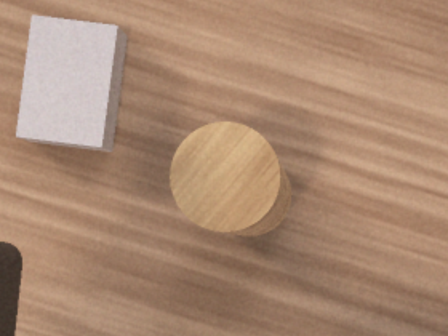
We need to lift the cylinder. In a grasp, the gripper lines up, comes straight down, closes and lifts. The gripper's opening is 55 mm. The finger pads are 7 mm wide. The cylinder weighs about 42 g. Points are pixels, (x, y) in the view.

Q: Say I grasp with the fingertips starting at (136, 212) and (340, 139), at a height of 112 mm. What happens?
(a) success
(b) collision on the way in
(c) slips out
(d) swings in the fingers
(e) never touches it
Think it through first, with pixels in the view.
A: Way in: clear.
The fingers overlap it by 5 mm from their tips.
Width at the pads: 27 mm
Once gripped, the pads press on it head-on.
Weight: about 42 g
Center of mass: (239, 186), 1 mm horizontally from the middle of where it's gripped
The pads can hold that.
Answer: a
